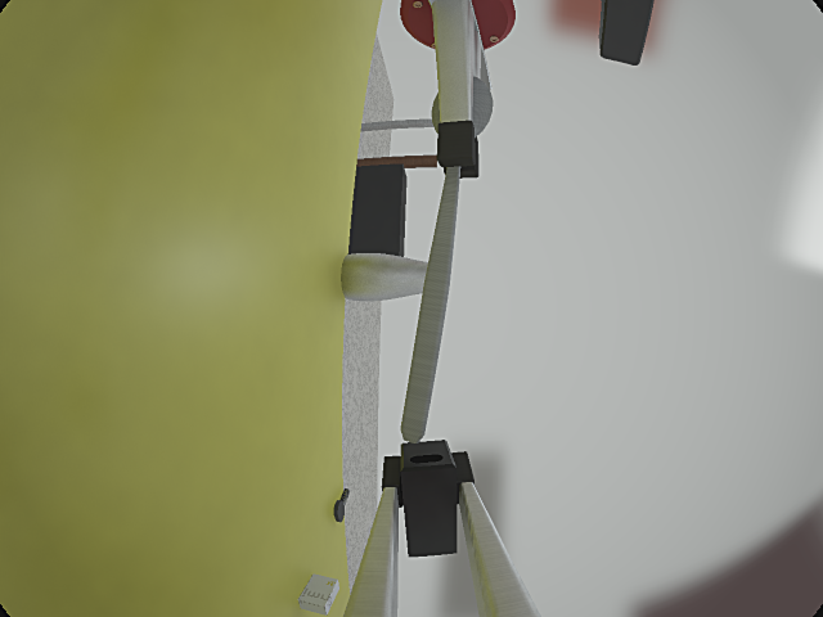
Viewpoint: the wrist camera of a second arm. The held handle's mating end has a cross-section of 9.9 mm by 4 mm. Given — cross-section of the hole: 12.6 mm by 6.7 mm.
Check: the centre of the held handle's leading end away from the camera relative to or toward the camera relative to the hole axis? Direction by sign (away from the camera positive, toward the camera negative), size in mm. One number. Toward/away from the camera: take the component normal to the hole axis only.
6.6
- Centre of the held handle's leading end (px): (410, 441)
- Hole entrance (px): (426, 458)

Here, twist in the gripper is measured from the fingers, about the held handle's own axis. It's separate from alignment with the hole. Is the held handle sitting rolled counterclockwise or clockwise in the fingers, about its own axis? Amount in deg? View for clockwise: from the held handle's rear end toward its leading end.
0°
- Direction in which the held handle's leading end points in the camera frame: [-0.16, 0.99, -0.02]
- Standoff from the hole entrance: 5.1 mm
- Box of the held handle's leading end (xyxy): [403, 438, 418, 443]
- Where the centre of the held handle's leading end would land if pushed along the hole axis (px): (411, 452)

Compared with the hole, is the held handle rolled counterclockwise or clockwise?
Clockwise

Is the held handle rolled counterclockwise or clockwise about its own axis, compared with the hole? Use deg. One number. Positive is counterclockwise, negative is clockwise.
-21
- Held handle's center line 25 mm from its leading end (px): (421, 381)
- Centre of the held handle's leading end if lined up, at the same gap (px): (425, 446)
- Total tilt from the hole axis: 12°
